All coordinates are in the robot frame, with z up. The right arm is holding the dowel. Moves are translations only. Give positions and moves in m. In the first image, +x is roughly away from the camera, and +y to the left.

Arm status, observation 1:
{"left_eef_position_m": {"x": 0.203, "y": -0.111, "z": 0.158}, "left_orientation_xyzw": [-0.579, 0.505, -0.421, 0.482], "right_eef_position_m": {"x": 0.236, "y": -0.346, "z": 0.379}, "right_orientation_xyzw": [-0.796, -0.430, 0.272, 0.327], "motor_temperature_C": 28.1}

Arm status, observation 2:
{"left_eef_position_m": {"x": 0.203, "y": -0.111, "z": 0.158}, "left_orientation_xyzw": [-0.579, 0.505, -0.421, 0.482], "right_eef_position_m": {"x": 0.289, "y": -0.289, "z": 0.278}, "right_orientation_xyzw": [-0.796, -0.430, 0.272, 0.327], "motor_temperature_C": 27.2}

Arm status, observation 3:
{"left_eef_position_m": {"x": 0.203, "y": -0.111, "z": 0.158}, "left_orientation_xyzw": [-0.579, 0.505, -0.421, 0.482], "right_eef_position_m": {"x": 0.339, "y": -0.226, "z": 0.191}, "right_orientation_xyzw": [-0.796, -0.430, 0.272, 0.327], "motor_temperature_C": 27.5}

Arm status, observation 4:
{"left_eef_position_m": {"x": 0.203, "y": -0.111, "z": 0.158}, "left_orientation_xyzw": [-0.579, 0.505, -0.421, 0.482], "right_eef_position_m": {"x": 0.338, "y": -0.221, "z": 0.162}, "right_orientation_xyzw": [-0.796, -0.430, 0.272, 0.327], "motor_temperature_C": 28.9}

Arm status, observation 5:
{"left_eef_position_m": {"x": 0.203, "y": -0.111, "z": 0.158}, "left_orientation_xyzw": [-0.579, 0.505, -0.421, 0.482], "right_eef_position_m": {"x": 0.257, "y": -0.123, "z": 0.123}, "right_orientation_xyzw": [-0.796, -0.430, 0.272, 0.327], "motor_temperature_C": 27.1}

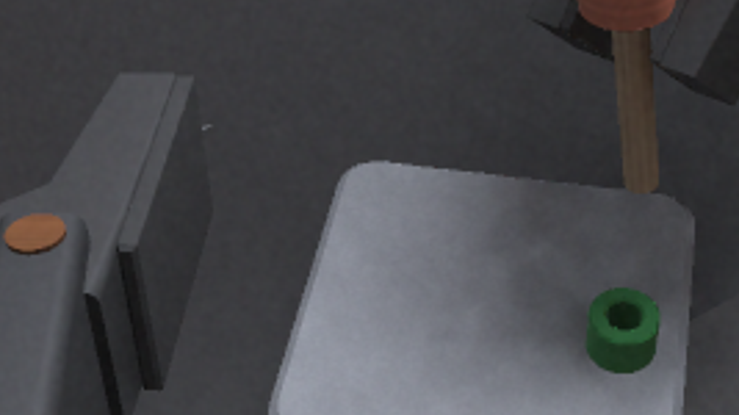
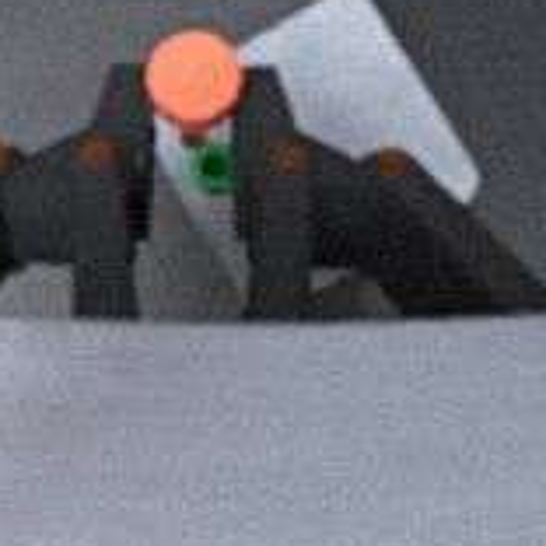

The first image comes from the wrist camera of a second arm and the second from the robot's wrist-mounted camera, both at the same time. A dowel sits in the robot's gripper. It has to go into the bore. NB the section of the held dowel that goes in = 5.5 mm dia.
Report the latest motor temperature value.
27.1 C

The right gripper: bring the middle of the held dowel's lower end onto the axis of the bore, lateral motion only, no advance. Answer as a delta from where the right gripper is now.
{"x": 0.000, "y": 0.000, "z": 0.000}

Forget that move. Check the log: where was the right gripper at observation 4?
{"x": 0.338, "y": -0.221, "z": 0.162}

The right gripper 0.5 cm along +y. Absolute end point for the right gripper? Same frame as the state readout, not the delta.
{"x": 0.257, "y": -0.118, "z": 0.123}
